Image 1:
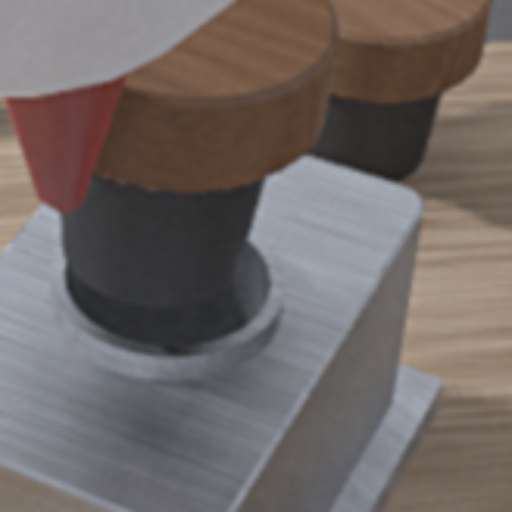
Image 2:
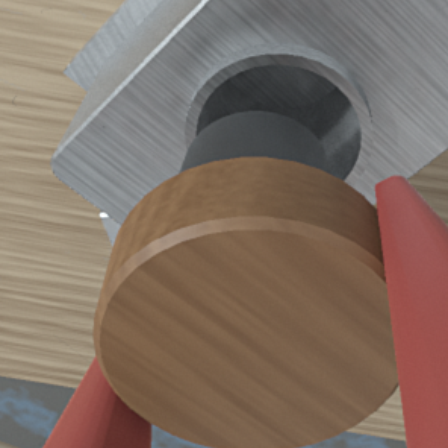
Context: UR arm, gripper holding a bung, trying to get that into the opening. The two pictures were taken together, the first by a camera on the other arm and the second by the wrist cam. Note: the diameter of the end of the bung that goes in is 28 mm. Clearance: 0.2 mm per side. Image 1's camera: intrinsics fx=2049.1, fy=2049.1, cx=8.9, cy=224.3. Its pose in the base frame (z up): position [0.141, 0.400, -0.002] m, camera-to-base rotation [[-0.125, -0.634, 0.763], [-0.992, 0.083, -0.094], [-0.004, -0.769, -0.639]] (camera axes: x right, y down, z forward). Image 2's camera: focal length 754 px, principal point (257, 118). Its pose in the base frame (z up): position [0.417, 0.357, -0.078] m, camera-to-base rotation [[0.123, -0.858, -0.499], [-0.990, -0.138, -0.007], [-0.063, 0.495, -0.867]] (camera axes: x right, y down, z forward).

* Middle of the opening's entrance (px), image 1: (167, 276)
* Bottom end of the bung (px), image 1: (151, 247)
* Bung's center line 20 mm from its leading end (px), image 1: (166, 127)
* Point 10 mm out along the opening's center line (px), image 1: (170, 220)
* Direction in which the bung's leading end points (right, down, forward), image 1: [-0.05, 0.78, 0.63]
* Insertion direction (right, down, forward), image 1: [0.00, 0.77, 0.64]
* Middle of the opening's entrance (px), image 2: (278, 139)
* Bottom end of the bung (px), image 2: (256, 175)
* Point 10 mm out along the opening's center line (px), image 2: (275, 172)
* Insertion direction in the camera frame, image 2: [0.06, -0.50, 0.87]
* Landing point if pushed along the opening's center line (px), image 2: (259, 150)
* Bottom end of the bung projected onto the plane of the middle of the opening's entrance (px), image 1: (149, 291)

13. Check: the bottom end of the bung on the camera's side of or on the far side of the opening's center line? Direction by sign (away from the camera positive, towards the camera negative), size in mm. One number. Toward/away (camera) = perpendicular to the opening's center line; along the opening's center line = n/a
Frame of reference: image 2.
3

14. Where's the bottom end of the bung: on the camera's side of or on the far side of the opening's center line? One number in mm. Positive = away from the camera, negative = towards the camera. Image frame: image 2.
3

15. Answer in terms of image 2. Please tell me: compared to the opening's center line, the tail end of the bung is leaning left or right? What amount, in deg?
3 degrees right

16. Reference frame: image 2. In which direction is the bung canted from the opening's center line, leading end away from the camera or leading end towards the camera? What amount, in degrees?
0 degrees

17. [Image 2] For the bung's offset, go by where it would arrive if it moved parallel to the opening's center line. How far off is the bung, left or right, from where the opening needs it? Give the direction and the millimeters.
3 mm left

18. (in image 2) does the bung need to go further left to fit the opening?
no
